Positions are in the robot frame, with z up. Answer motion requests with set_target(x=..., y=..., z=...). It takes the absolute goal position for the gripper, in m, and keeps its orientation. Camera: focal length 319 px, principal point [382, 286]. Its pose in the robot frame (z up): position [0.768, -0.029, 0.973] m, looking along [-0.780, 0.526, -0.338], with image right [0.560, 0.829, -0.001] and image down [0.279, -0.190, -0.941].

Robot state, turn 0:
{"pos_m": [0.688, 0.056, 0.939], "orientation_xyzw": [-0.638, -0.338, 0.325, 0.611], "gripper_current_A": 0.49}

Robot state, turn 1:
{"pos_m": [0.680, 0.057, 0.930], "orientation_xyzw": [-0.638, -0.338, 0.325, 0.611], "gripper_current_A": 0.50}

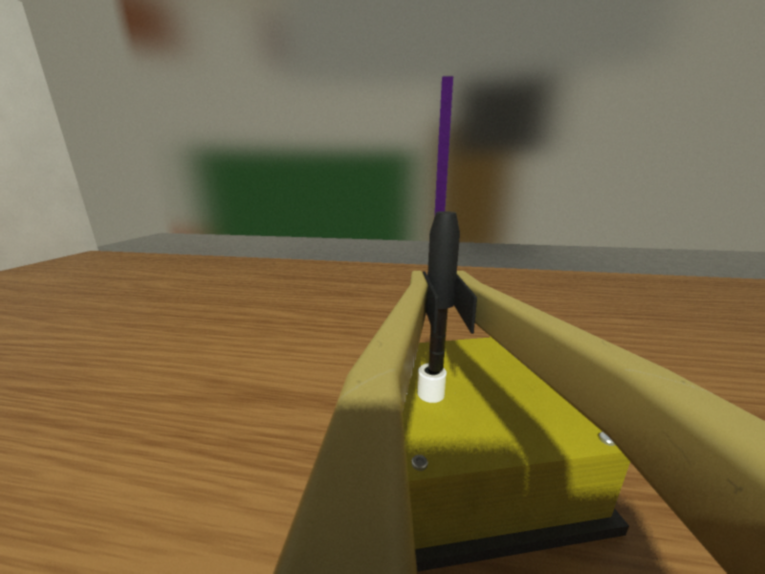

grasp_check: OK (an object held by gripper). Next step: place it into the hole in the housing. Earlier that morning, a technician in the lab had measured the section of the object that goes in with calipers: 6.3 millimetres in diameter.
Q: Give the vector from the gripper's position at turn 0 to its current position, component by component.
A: [-0.008, 0.001, -0.009]
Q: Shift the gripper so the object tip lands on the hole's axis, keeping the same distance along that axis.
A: set_target(x=0.679, y=0.056, z=0.930)
